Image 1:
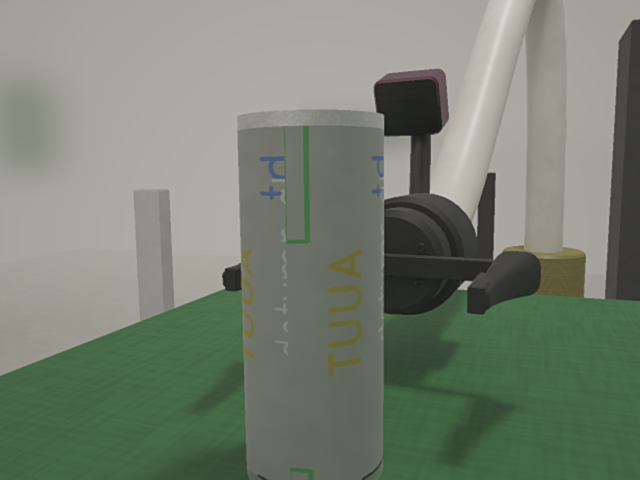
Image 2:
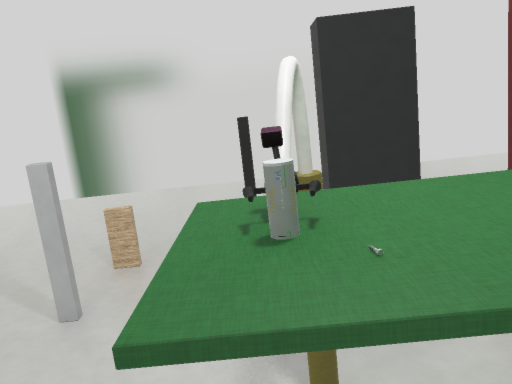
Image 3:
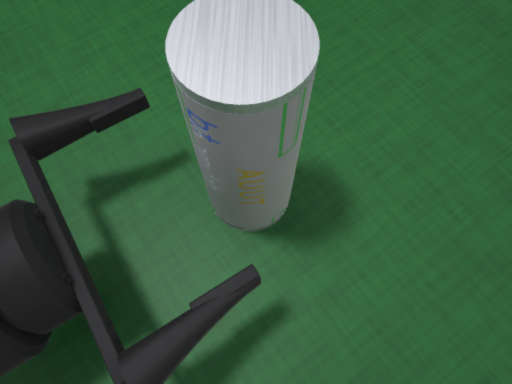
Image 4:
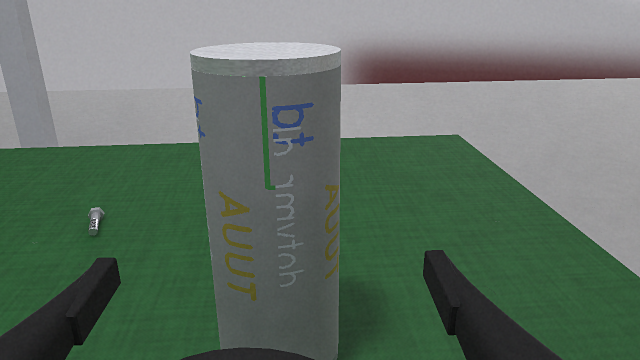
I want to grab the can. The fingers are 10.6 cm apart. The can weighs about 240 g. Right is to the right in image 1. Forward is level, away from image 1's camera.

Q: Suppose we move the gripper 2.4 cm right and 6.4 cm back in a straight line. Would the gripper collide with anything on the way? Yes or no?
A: Yes
